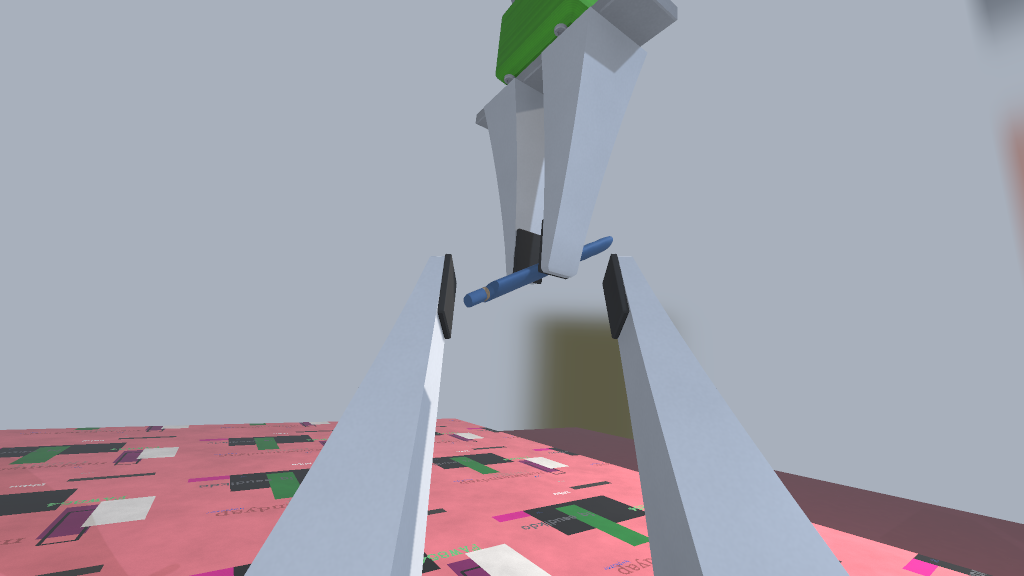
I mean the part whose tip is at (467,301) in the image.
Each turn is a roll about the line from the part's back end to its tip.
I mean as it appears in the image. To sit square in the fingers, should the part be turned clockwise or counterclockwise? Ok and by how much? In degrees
clockwise, 20°

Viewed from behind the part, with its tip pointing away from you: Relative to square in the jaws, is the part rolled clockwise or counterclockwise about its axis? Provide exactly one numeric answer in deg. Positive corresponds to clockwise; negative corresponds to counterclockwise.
20
